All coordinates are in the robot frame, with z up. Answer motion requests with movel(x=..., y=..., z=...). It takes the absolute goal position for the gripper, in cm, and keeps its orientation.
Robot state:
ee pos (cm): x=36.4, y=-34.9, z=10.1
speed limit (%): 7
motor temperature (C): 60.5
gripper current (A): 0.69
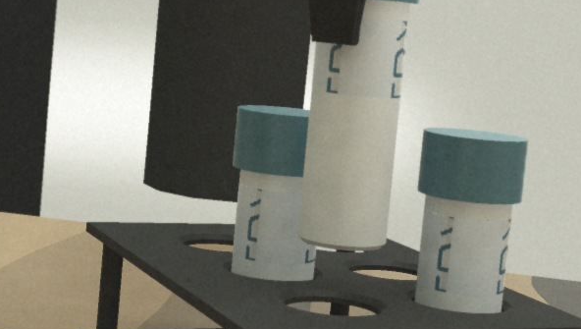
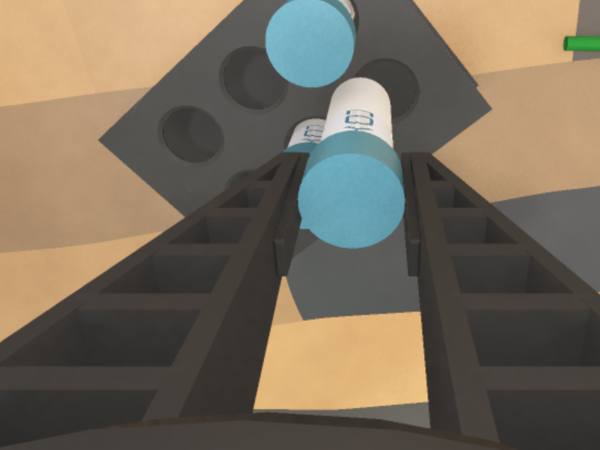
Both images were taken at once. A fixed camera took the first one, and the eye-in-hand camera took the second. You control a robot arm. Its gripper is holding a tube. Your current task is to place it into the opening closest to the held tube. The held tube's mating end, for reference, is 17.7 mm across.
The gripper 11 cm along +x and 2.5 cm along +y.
movel(x=47.4, y=-32.4, z=10.1)
